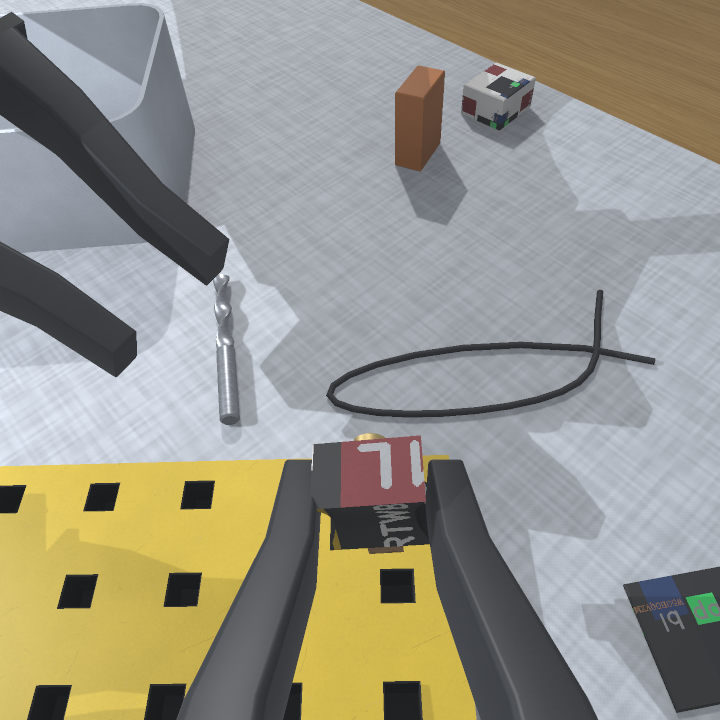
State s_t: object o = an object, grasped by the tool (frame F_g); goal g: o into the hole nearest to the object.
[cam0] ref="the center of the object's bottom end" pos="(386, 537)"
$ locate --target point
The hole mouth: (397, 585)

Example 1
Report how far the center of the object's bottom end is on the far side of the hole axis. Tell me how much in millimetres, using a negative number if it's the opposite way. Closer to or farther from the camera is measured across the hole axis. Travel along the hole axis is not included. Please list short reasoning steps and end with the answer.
Leading end at (386, 537), hole at (397, 585)
Gap along the axis ≈ 29.7 mm
Pushed straight in, it lands at (387, 572)
Its miss has a component of 13.4 px further from the camera
Scale that way ≈ 3.03 px/mm
Offset = 13.4 / 3.03 = 4.4 mm
Final answer: 4.4
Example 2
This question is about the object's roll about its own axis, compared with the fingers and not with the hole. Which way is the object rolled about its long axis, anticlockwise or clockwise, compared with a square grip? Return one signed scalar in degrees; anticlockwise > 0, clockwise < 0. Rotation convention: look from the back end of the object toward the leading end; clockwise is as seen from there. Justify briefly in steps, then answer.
Across its leading end, its midline runs from (370, 538) to (402, 536)
Square in the fingers, that would run from (370, 538) to (402, 536)
So it's rolled about 0°
Final answer: 0
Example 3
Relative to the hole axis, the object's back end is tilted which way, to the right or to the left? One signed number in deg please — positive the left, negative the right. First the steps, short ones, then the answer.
Leading end at (386, 537)
30 mm back along its center line: (372, 492)
If it were straight, that would be at (385, 491)
The difference has a component of 12.4 px to the left
At about 3.86 px/mm, that's 12.4 / 3.86 = 3.2 mm
Its back end leans asin(3.2 / 30) = 6° that way, so its leading end points to the right
Final answer: 6
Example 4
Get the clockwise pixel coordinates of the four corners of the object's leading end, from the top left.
(369, 522), (401, 520), (403, 551), (370, 553)
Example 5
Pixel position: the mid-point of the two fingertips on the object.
(373, 487)
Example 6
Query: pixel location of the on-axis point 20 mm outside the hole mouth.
(397, 563)
